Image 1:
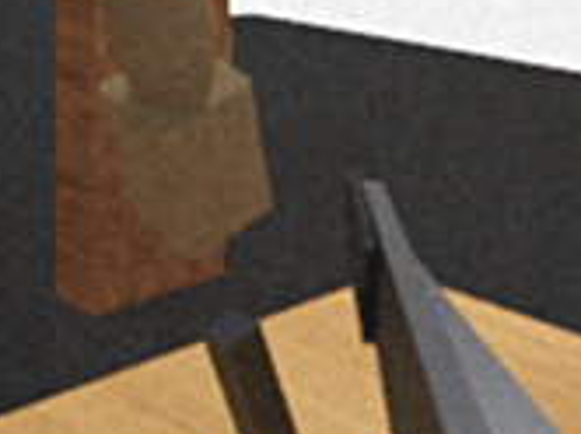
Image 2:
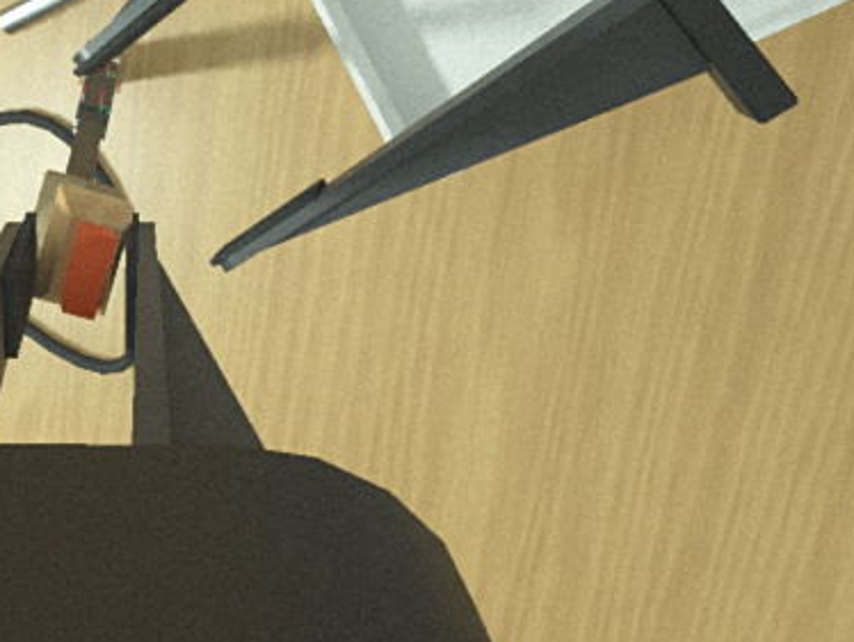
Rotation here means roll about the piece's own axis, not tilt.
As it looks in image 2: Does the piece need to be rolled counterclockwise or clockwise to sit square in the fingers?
counterclockwise
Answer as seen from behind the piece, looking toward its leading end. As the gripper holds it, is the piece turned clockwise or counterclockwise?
clockwise
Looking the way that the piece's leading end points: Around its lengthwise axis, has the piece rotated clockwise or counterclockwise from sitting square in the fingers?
clockwise
